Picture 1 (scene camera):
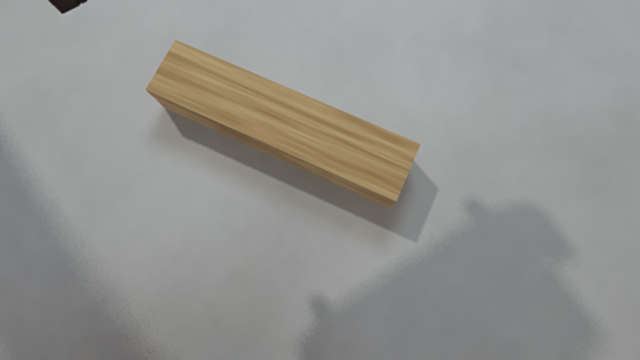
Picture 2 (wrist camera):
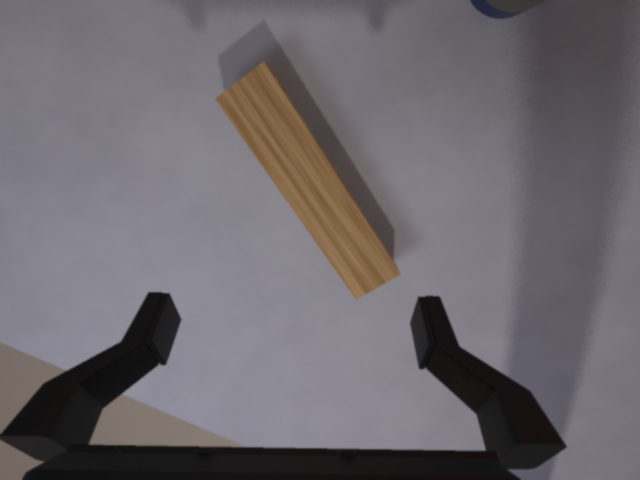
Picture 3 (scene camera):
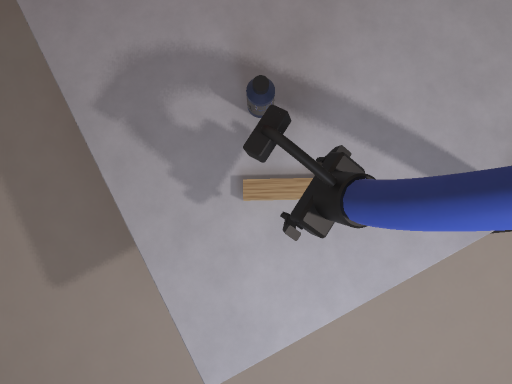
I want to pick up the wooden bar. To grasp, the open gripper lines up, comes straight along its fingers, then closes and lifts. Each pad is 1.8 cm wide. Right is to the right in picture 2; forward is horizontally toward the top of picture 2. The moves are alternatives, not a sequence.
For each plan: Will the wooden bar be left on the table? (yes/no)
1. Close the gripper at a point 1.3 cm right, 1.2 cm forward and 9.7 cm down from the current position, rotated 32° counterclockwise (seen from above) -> yes
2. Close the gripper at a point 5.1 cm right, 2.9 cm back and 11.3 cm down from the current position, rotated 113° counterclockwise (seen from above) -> yes
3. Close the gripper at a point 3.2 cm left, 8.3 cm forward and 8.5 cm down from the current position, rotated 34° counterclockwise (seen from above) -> yes
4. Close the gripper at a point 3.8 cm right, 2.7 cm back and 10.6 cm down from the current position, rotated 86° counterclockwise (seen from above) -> yes
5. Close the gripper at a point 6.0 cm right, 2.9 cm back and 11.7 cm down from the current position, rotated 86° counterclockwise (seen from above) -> yes
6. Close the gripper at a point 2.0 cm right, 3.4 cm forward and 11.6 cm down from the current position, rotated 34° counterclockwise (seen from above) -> no
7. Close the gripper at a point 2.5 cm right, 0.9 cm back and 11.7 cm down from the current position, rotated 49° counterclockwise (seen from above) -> no
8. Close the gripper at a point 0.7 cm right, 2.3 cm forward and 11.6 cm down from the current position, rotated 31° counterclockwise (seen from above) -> no
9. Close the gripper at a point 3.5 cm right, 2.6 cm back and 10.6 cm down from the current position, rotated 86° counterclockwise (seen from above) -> yes
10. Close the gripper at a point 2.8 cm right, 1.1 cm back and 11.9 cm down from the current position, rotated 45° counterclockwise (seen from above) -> no
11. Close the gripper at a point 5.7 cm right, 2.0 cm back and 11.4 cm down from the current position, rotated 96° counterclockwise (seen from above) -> yes
